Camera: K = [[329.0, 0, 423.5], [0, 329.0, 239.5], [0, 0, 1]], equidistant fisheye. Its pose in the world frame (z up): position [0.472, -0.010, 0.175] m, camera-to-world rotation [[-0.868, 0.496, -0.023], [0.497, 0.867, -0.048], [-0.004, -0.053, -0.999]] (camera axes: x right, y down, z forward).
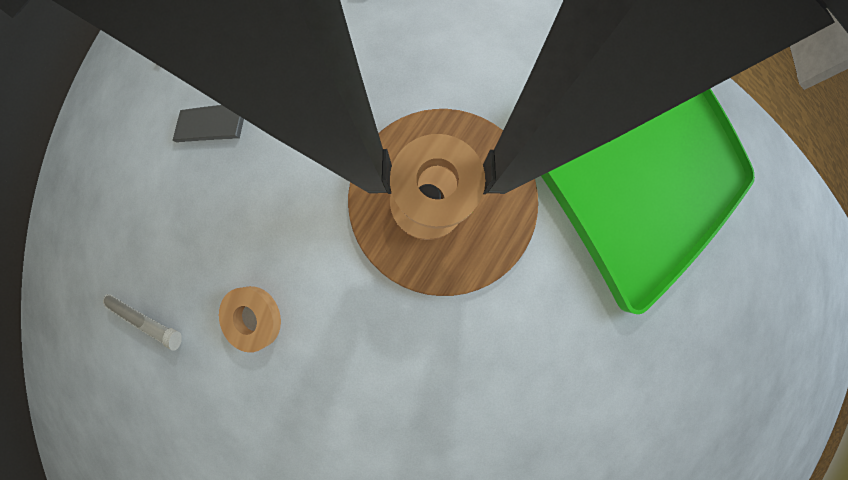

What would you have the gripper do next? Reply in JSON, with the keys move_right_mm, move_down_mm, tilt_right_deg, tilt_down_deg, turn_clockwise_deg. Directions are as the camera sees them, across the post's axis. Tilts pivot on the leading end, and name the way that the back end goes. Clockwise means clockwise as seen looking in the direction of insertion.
{"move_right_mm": -3.9, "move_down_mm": 2.9, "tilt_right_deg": 2, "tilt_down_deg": 0, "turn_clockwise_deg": 0}
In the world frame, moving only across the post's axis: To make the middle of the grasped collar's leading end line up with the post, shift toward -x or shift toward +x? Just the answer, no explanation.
+x
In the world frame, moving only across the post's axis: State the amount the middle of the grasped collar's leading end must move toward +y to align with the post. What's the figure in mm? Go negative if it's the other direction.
1
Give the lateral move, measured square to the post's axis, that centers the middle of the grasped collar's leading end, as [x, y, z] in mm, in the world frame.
[4.8, 0.6, 0.0]
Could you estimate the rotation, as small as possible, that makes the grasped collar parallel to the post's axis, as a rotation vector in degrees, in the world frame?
[-1, -2, 0]
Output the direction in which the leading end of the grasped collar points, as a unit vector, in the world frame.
[-0.03, 0.02, -1.00]
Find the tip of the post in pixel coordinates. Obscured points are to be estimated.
(428, 195)
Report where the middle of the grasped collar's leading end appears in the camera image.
(437, 184)
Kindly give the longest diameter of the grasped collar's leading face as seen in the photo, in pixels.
88
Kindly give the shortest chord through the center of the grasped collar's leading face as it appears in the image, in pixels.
85
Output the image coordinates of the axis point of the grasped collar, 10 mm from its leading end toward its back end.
(437, 179)
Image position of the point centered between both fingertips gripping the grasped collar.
(437, 180)
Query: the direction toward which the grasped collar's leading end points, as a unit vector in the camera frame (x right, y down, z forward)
[0.04, 0.05, 1.00]
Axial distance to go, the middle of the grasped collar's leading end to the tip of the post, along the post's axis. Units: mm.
Can't tell exactly when looking along the axis: probably 0 to 14 mm. A side view would settle it.
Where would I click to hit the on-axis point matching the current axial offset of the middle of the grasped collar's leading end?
(428, 191)
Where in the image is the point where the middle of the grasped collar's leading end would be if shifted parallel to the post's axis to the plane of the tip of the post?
(436, 189)
